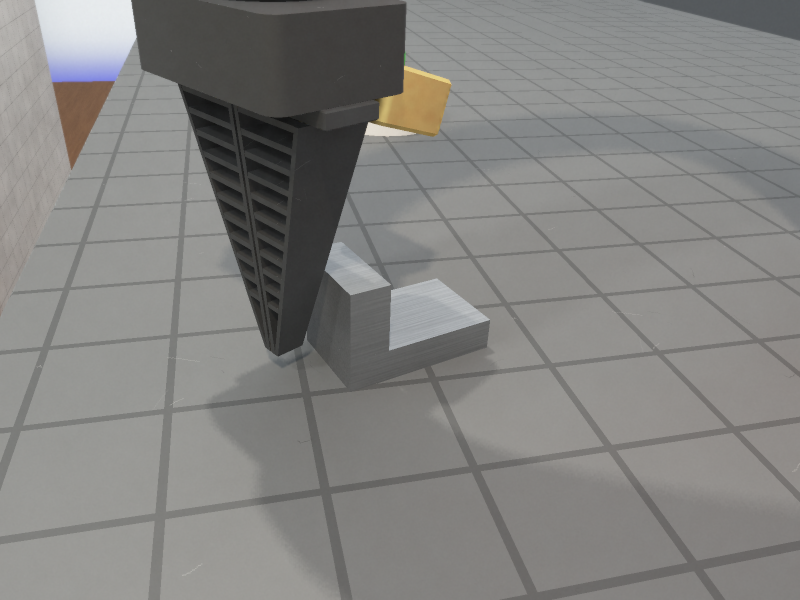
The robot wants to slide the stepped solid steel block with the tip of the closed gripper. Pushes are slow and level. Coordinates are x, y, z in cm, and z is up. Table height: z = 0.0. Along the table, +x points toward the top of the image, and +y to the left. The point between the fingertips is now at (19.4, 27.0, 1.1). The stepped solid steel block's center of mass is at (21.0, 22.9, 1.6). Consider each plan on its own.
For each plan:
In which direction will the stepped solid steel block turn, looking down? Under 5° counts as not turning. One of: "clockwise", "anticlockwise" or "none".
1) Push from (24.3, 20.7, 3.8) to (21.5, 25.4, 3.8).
anticlockwise
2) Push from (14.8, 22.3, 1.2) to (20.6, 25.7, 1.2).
clockwise
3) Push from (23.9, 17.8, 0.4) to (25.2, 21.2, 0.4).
anticlockwise
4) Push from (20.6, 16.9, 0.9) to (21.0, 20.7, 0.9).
anticlockwise
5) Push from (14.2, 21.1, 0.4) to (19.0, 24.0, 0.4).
clockwise
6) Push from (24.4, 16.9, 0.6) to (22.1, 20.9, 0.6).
none
